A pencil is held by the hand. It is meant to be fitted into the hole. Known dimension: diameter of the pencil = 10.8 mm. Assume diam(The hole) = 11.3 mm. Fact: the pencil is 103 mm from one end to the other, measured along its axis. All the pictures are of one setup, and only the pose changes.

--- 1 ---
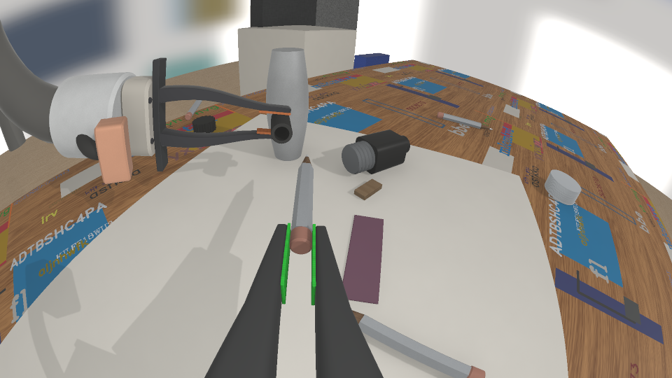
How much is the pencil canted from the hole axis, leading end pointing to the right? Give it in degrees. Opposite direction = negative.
9

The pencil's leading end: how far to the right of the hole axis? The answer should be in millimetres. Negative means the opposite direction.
15.7

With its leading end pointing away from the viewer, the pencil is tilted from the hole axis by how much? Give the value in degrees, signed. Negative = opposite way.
2
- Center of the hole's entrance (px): (281, 133)
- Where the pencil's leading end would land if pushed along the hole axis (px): (307, 154)

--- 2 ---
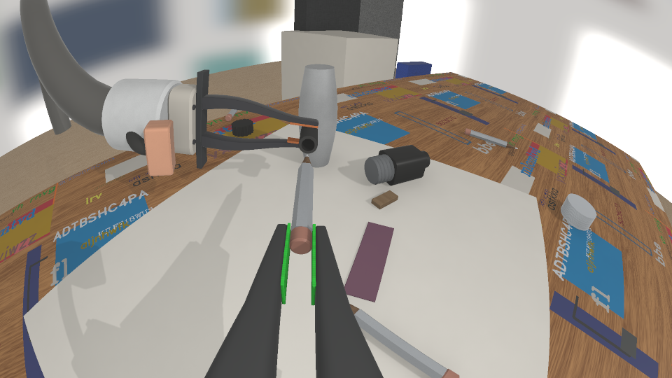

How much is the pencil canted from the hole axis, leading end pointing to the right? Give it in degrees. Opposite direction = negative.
0

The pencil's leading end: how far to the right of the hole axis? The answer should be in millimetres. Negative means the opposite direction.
0.0

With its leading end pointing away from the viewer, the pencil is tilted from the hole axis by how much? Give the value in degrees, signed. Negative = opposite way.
0
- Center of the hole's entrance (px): (308, 145)
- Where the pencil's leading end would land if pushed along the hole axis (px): (308, 145)

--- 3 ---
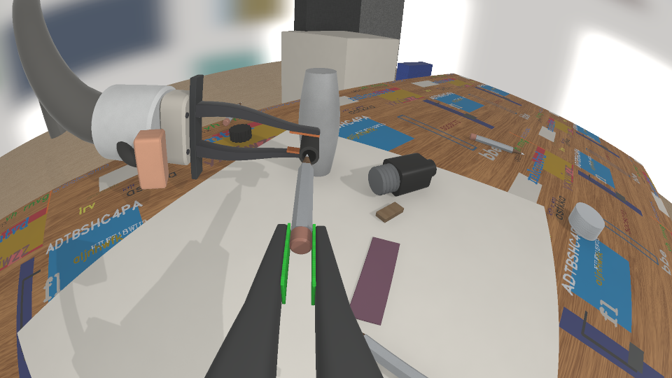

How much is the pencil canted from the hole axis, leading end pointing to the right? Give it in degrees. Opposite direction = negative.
0

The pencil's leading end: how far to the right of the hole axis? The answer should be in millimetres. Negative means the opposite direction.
-1.6

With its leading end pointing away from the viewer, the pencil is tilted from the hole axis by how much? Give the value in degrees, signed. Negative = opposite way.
0
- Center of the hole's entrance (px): (309, 156)
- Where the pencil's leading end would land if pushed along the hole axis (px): (307, 153)

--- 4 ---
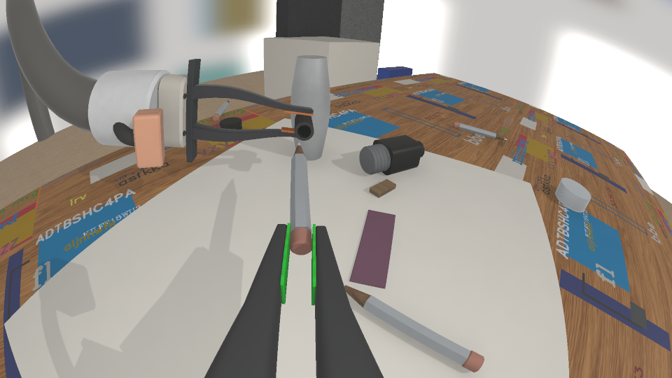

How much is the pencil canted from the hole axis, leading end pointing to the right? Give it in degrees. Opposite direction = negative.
1

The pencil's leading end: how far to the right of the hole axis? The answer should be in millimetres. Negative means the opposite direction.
-4.5

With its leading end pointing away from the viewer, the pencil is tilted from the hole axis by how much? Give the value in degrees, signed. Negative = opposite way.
-8
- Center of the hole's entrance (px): (304, 131)
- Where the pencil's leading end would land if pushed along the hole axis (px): (298, 135)

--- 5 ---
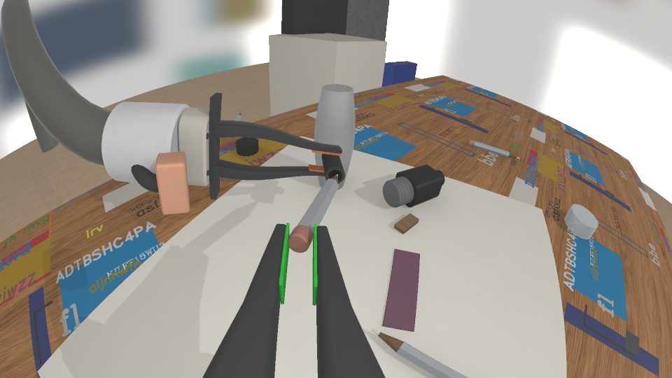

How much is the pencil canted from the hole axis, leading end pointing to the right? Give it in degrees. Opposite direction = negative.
15

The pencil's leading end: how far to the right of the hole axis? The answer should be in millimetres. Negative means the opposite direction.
2.1

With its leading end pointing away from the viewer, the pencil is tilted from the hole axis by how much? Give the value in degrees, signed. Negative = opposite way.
14
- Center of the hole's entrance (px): (335, 176)
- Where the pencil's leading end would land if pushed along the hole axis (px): (336, 172)

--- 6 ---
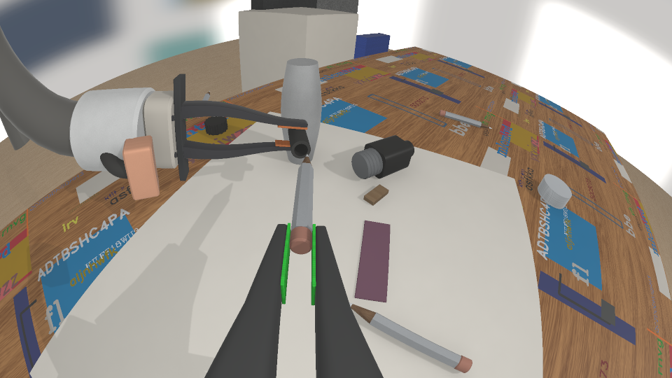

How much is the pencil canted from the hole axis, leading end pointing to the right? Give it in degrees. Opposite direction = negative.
8

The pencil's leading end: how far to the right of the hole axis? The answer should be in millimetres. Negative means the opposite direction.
3.9

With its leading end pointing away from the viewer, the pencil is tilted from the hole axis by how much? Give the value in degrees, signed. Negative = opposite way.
7
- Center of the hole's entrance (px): (301, 150)
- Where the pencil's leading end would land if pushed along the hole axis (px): (305, 148)

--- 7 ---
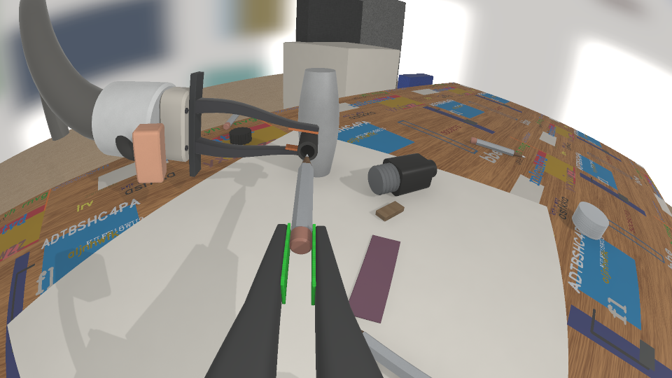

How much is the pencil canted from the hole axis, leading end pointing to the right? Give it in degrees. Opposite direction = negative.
-1

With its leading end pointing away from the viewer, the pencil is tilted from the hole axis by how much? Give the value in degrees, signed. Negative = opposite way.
-3
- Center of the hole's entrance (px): (307, 151)
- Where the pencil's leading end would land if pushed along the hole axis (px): (307, 154)

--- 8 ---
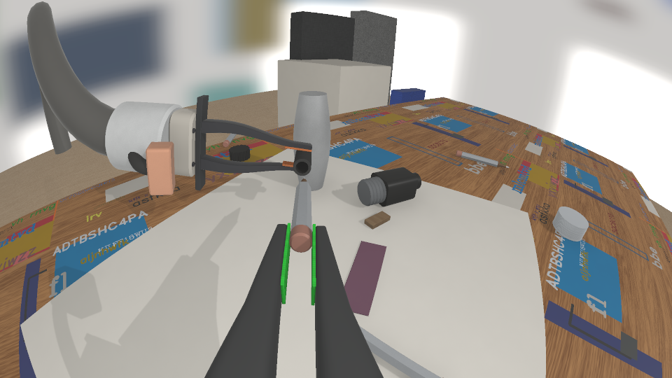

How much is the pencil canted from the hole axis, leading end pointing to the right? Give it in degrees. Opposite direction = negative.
0

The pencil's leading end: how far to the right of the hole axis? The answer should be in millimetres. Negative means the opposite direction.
2.6

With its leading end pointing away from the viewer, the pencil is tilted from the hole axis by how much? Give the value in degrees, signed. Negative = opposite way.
6
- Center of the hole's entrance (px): (302, 167)
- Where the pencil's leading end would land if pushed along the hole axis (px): (305, 167)
